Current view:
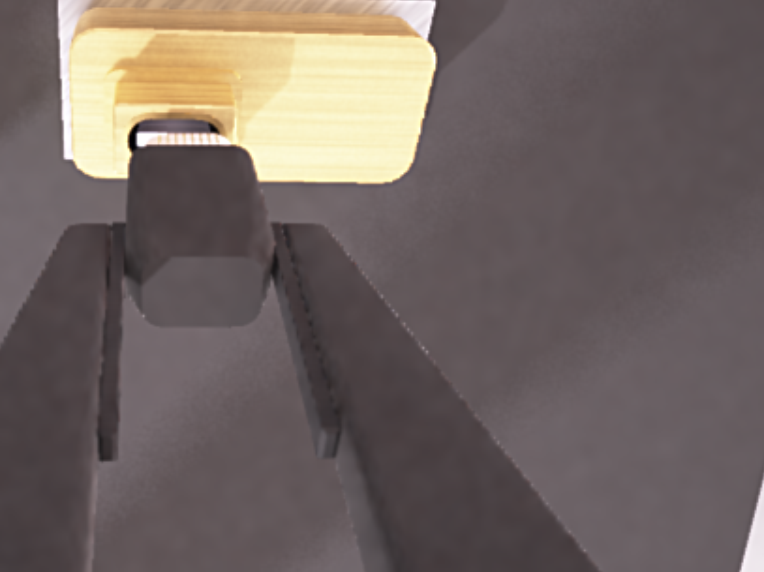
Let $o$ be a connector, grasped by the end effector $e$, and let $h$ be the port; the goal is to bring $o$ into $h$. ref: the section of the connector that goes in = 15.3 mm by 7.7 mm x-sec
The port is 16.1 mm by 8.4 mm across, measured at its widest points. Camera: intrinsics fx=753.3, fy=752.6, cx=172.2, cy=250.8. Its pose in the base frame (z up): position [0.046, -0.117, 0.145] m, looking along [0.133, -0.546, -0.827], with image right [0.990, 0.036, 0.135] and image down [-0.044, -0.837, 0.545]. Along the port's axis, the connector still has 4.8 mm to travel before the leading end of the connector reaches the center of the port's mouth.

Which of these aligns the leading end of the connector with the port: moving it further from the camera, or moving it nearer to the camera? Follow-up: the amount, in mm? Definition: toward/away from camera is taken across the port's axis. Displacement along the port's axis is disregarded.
Nearer, 0.3 mm
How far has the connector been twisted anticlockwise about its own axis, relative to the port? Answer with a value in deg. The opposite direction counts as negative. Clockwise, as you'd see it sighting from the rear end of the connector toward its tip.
1
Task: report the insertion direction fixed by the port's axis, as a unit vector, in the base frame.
[0.10, 0.00, -0.99]
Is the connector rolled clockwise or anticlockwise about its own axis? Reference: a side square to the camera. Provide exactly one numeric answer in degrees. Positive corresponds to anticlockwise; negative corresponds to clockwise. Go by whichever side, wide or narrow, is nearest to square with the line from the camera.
-7
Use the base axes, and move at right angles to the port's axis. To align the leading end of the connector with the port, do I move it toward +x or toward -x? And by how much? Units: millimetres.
-x, 1.9 mm
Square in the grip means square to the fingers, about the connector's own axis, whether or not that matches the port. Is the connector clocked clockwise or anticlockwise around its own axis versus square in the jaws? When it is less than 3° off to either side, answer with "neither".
neither
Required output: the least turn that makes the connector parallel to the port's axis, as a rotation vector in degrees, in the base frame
[0, 0, 0]
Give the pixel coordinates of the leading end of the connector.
(187,154)
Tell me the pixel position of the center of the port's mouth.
(174,141)
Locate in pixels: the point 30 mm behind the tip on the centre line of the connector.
(197,255)
